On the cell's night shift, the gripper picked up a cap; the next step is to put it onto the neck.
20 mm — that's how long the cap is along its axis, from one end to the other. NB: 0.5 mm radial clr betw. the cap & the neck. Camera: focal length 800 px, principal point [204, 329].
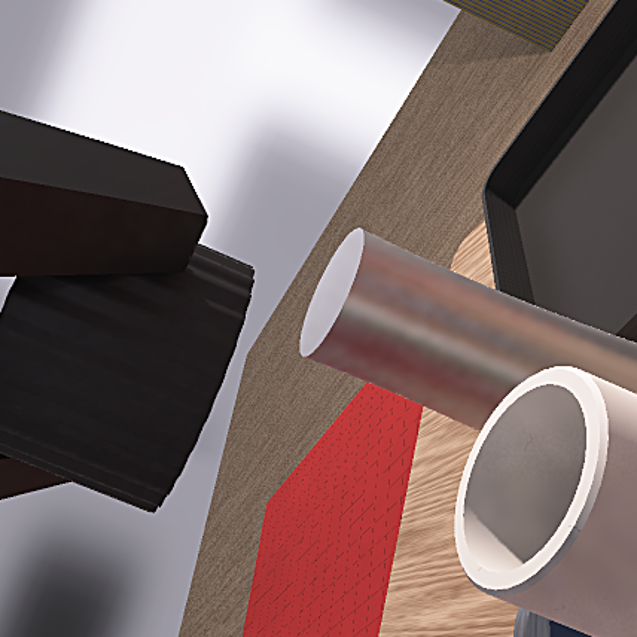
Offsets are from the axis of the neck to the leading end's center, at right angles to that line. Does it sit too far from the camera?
Yes.
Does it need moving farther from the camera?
No.
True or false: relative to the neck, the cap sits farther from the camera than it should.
True
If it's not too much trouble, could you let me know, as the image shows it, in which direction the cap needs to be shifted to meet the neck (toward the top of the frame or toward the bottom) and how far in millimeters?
Toward the top of the frame, 4.1 mm
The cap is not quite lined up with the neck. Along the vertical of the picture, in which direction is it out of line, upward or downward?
Downward
